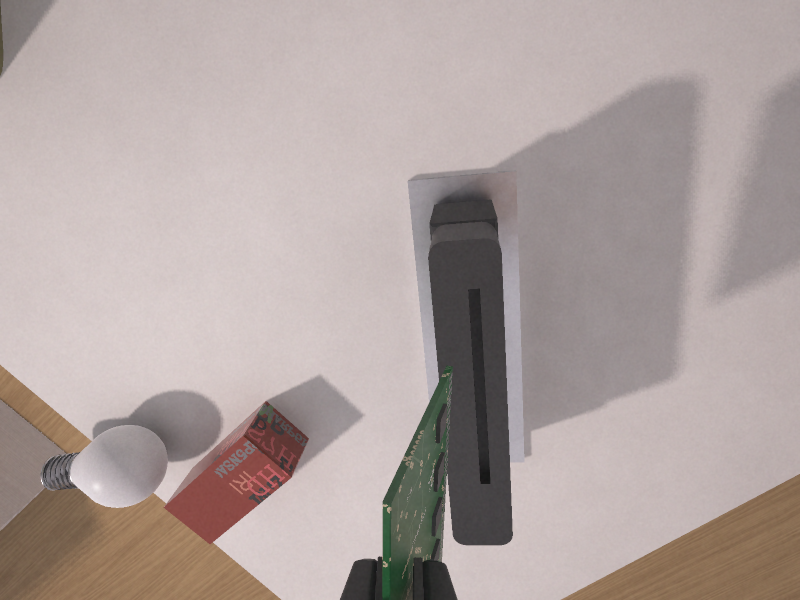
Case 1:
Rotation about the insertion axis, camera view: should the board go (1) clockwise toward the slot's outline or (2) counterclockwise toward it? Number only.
2
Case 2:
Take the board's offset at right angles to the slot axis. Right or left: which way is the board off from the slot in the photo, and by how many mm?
Left, 10.8 mm
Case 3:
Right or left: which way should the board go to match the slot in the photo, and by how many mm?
Right, 10.8 mm
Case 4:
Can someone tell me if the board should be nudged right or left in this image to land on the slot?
It should be nudged right.
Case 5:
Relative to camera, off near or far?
Far
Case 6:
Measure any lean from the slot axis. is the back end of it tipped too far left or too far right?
left
